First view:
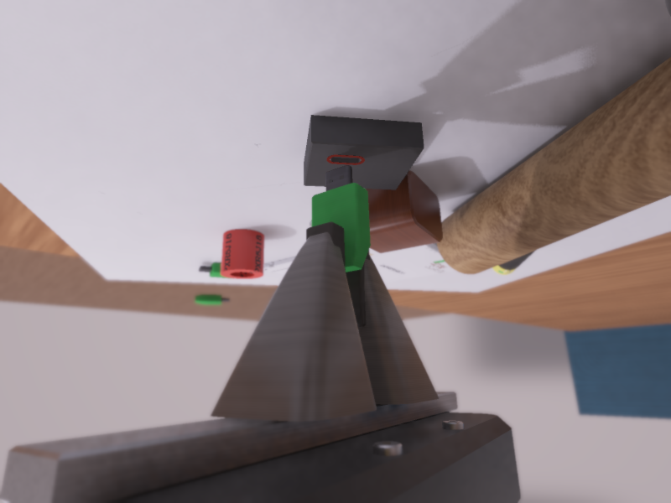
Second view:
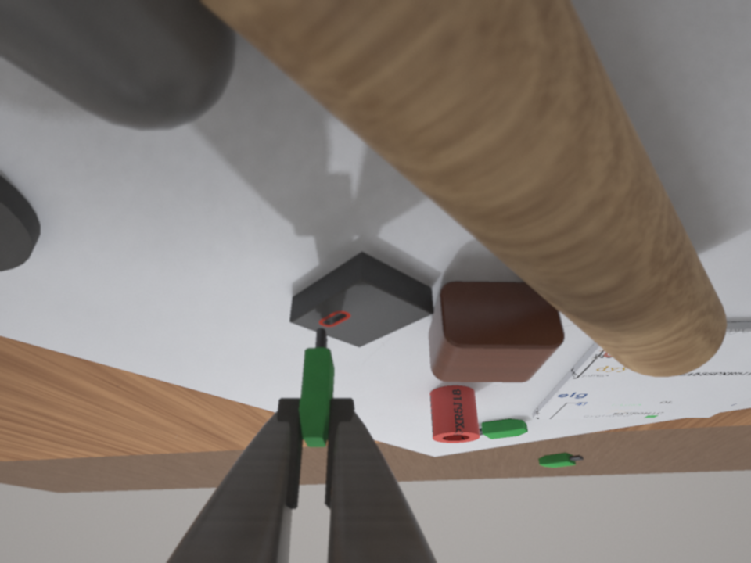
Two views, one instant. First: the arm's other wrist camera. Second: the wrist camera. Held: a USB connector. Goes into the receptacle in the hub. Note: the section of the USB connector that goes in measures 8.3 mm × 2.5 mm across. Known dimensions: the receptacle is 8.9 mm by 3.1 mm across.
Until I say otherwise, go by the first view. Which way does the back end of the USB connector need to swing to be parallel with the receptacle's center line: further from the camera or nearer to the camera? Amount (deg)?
0 deg
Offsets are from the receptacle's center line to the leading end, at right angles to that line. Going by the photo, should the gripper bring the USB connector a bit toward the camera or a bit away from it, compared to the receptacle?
A bit away from the camera, 2 mm.
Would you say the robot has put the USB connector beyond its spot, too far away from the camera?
No
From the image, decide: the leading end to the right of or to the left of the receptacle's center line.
Left
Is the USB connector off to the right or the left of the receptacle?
It's off to the left.
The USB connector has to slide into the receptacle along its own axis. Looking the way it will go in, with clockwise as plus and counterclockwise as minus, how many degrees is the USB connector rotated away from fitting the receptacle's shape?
-43°
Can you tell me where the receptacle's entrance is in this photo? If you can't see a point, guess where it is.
[345, 159]
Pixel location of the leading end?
[338, 169]
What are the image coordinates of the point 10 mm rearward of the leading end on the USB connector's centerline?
[339, 203]
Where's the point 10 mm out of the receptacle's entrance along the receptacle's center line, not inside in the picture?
[346, 192]
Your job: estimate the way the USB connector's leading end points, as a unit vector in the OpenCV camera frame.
[-0.02, -0.96, 0.29]
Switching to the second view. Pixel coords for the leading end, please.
[322, 334]
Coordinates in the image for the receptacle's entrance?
[334, 319]
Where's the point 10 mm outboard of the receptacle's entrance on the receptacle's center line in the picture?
[332, 352]
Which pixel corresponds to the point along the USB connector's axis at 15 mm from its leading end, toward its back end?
[318, 387]
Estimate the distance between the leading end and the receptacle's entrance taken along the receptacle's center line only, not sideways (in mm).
4
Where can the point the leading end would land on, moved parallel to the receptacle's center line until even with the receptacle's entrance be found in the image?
[323, 319]
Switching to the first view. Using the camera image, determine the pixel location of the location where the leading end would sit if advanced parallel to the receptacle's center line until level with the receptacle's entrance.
[338, 155]
